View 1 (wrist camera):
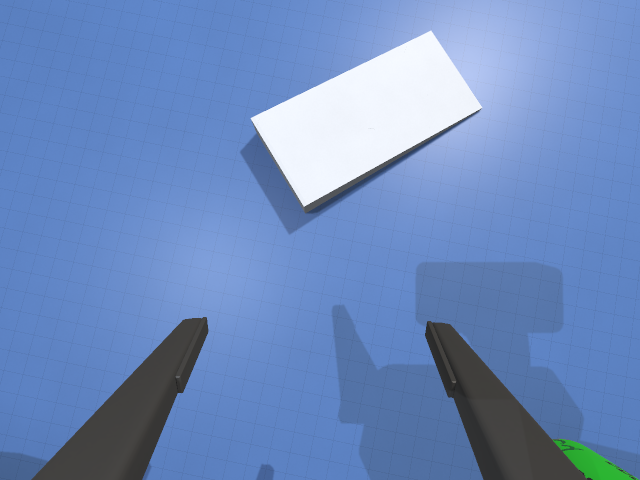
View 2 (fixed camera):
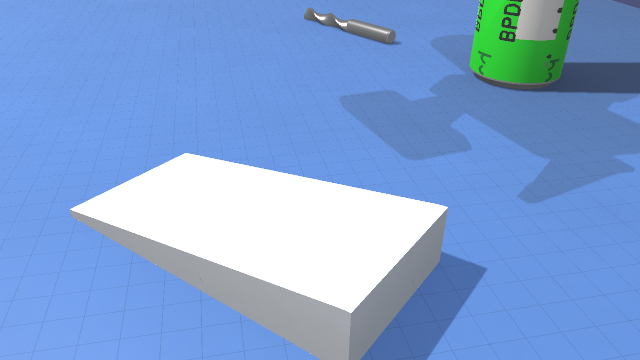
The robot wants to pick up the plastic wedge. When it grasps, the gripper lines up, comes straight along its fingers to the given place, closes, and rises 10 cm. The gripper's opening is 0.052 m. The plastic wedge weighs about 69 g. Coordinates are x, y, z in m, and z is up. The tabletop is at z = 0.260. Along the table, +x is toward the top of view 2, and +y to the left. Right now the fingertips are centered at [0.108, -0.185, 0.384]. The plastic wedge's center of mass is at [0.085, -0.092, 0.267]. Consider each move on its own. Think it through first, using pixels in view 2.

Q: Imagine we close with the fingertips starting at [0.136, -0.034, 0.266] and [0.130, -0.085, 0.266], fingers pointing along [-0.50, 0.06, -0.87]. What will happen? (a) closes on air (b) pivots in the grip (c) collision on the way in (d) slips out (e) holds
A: Open fingertips: [142, 162] and [269, 171]
Their height above the table: 0.006 m
Way in: clear.
The fingers overlap it by 0.003 m from their tips.
They meet a corner or a slope.
That's too steep for friction to hold.
Answer: d

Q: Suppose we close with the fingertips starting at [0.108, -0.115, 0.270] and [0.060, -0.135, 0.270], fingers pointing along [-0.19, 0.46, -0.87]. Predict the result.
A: Open fingertips: [349, 192] and [430, 284]
Their height above the table: 0.010 m
Way in: clear.
The fingers overlap it by 0.014 m from their tips.
They meet a corner or a slope.
That's too steep for friction to hold.
Answer: It slips out as the fingers close.
